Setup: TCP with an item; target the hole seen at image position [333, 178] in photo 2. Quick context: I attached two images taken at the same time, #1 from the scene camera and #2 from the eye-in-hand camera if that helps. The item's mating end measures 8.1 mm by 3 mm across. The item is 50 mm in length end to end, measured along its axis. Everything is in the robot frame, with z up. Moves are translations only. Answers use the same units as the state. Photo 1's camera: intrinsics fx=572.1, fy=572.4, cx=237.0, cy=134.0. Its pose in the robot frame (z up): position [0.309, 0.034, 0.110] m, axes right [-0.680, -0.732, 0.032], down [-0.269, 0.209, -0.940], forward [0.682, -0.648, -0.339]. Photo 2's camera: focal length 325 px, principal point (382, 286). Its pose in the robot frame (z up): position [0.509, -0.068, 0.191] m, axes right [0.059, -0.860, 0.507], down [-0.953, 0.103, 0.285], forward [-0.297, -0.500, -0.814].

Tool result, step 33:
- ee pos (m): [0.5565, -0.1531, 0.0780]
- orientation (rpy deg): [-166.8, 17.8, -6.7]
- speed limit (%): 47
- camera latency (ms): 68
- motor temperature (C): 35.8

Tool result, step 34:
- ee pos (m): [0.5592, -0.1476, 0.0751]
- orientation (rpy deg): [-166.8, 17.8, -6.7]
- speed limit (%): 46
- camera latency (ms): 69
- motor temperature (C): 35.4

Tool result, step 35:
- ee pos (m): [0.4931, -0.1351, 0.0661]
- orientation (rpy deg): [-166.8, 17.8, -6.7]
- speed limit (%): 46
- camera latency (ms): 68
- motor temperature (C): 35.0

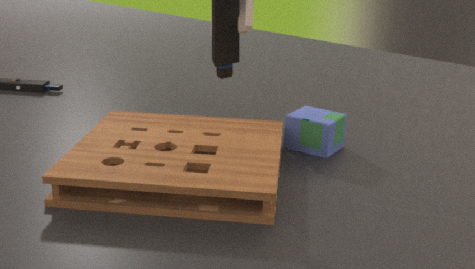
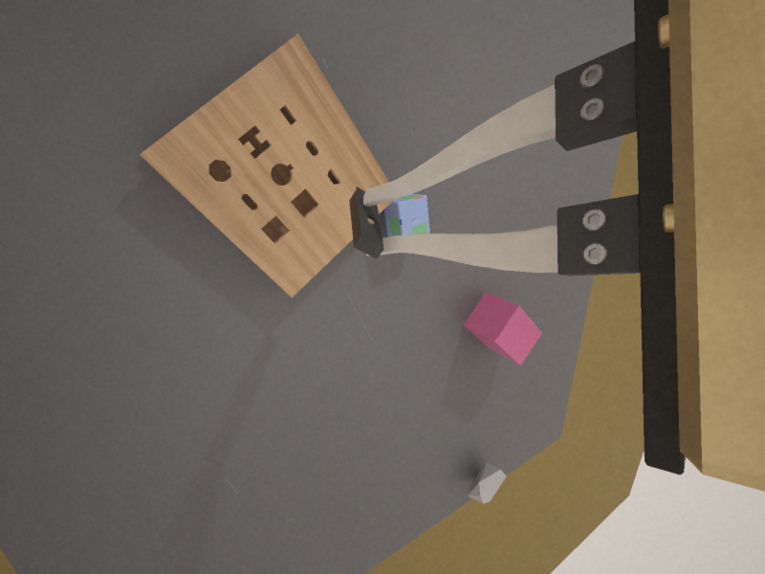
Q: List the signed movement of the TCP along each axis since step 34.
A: [-0.0661, 0.0125, -0.0090]
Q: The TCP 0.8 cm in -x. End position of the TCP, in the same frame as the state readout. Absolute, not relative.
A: [0.4851, -0.1351, 0.0661]
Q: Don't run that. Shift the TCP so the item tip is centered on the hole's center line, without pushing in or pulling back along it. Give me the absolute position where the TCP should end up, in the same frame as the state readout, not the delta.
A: [0.4995, -0.1326, 0.0661]
